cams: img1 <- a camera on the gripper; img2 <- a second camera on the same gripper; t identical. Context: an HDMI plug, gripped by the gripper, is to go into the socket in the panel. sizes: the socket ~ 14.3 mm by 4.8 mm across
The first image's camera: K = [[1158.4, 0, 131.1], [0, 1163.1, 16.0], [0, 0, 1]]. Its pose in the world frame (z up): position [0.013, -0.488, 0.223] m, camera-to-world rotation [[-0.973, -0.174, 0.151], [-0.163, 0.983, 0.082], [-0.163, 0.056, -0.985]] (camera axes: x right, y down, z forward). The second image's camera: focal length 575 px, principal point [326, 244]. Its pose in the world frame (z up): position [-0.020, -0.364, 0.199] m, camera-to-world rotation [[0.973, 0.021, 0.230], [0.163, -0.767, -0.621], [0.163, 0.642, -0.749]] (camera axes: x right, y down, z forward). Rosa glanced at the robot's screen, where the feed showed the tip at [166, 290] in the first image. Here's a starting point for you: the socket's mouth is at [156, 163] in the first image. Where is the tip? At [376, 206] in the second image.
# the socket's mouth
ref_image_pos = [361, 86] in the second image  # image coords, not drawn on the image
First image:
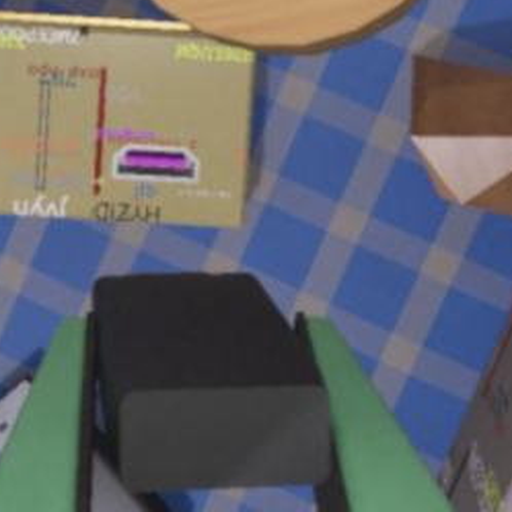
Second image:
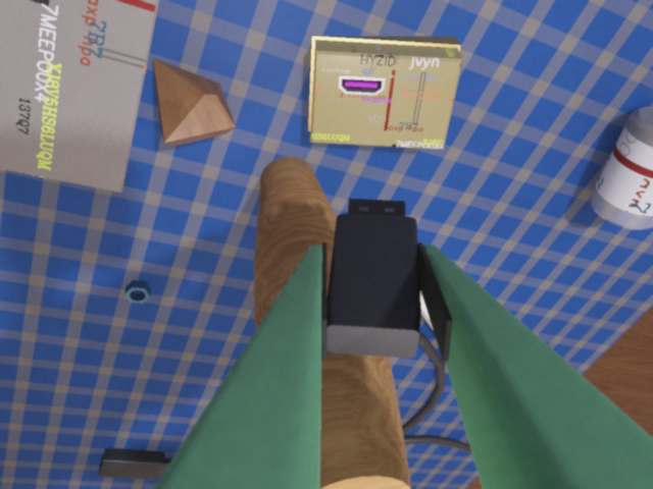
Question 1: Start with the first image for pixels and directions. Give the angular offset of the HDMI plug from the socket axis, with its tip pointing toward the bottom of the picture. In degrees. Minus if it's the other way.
+1
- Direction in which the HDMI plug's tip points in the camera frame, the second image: [0.08, -0.66, 0.75]
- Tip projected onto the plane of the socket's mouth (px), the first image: [154, 170]
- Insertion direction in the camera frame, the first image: [0.00, -0.07, 1.00]
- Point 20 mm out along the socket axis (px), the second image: [364, 112]
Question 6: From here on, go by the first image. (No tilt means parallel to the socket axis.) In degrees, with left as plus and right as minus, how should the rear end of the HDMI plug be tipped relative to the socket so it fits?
+5°
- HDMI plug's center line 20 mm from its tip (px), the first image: [188, 344]
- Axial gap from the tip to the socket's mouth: 73.1 mm
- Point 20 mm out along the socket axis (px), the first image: [158, 186]
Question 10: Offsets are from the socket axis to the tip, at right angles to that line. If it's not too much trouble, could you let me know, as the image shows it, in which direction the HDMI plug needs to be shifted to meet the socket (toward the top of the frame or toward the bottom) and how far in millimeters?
Toward the top of the frame, 1.3 mm
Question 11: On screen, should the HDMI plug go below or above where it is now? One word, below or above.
above
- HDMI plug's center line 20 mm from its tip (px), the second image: [374, 259]
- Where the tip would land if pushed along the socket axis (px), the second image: [362, 82]
